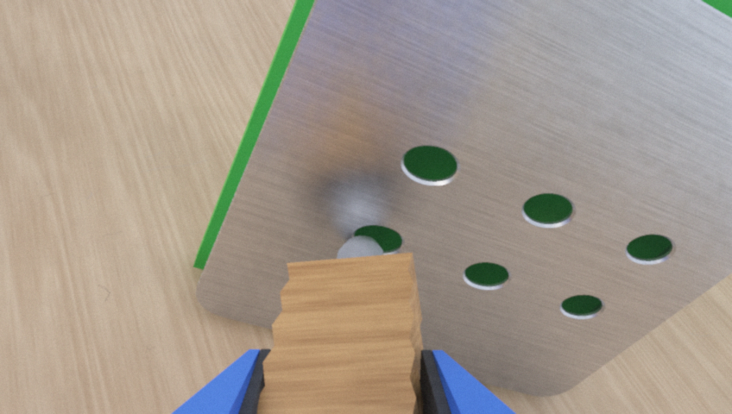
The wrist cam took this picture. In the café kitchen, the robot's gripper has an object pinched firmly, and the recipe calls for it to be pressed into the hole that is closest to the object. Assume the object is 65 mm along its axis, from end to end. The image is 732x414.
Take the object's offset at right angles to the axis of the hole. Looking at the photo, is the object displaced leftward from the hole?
Yes
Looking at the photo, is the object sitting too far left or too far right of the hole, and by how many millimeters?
Too far left, 5.1 mm
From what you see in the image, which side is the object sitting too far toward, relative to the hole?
The left
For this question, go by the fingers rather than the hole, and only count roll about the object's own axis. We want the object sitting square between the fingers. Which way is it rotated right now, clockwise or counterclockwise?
Right now it's rotated counterclockwise, by 11°.
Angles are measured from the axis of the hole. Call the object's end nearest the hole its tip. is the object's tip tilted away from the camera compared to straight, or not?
yes
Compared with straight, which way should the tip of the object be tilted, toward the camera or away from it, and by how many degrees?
Toward the camera, 5°
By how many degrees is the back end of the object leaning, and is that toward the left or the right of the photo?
4°, toward the left.
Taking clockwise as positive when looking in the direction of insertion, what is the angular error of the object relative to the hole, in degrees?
-35°
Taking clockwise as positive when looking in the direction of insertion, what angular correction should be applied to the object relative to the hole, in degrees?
35°
